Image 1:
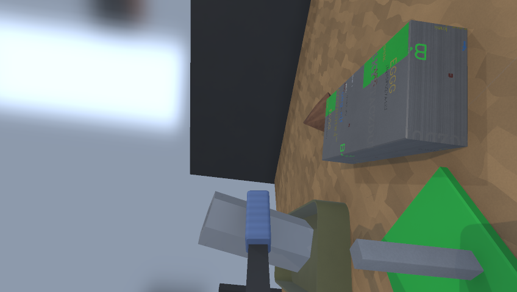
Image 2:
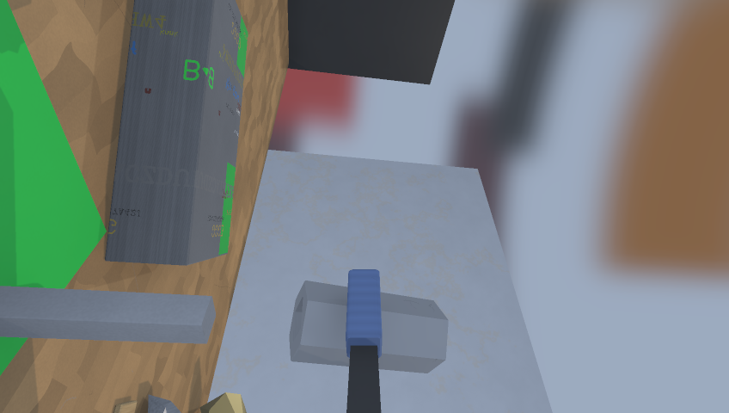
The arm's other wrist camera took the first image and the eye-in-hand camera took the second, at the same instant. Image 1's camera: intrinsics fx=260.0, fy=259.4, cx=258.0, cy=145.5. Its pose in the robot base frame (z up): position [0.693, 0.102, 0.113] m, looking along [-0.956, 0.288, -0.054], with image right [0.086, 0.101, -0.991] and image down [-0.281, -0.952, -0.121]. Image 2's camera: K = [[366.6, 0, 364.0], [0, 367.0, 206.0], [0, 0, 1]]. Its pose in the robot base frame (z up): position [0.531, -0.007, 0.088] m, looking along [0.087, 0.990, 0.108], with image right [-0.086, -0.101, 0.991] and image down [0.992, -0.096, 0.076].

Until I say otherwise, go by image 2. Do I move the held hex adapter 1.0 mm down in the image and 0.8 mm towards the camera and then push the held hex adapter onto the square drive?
Not yet. Tilt the held hex adapter's tail end 4° up in the image and 13° towards the camera, pivoting on its leading end. Turn it 6° clockwise, as seen from its tail end. Then make that move, and slide it straight on.
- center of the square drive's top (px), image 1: (355, 253)
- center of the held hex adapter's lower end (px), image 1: (302, 245)
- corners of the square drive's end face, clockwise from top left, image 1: (356, 237), (362, 258), (354, 269), (349, 249)
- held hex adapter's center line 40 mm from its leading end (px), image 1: (214, 218)
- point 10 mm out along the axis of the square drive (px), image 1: (333, 251)
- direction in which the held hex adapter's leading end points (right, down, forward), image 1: [0.93, 0.33, 0.15]
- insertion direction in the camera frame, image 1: [0.99, 0.12, 0.05]
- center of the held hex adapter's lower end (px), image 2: (297, 319)
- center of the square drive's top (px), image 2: (209, 319)
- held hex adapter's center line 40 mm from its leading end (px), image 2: (421, 334)
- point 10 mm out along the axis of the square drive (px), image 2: (246, 321)
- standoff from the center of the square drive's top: 23.9 mm
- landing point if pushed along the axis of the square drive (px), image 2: (210, 315)
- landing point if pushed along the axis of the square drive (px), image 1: (355, 250)
